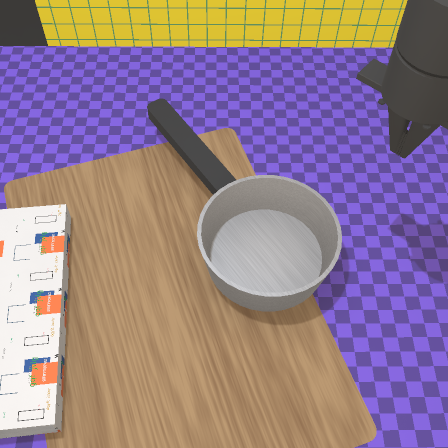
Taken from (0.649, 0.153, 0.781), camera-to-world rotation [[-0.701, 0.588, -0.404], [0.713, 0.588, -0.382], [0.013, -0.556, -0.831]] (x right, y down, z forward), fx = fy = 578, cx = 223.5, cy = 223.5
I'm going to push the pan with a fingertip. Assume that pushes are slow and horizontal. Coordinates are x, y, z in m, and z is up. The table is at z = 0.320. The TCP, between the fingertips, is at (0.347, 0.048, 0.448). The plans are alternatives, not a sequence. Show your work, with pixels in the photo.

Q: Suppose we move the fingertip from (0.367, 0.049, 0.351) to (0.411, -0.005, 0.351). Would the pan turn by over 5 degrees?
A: Center of mass: (259, 238)
Path: (357, 237) to (278, 230)
Looking along the push, its line passes 0.001 m right of the center of mass.
That leaves almost no lever to turn it.
Answer: No.

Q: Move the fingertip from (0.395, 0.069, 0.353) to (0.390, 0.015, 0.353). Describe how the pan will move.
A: Center of mass: (259, 238)
Path: (357, 270) to (311, 228)
Looking along the push, its line passes 0.035 m right of the center of mass.
Pushing on the right turns it counterclockwise.
Answer: It slides, and turns counterclockwise by about 20° (seen from above).

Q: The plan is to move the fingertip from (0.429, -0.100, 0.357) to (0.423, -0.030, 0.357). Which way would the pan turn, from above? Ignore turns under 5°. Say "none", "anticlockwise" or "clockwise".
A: Center of mass: (259, 238)
Path: (190, 178) to (249, 218)
Looking along the push, its line passes 0.001 m left of the center of mass.
That leaves almost no lever to turn it.
Answer: none
